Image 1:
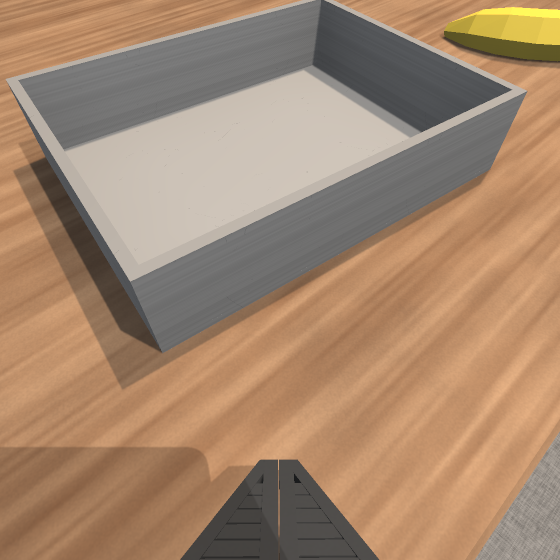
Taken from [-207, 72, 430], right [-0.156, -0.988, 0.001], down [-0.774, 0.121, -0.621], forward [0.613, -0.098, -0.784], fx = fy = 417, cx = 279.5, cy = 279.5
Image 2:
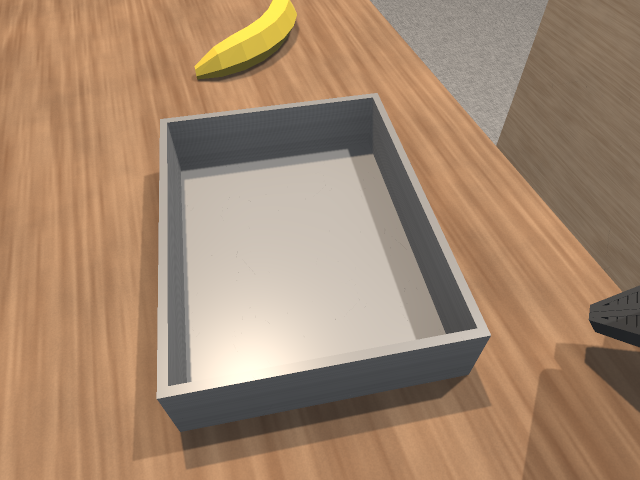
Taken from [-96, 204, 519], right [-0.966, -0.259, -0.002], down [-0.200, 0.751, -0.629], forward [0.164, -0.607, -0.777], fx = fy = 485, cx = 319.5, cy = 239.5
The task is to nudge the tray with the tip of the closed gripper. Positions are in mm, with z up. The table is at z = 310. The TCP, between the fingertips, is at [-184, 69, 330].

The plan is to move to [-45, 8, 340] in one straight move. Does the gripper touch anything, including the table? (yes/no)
yes
